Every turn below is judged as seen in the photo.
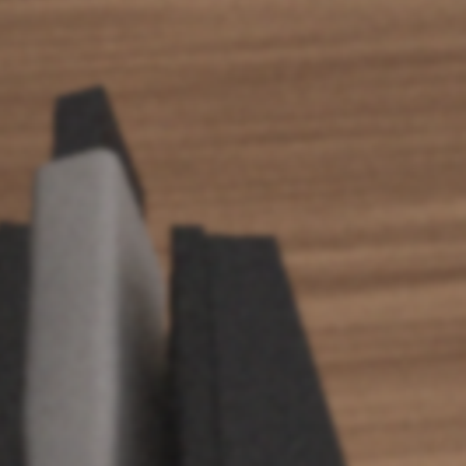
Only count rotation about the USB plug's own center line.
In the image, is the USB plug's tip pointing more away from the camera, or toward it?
Away
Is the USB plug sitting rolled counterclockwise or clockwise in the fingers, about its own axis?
Counterclockwise
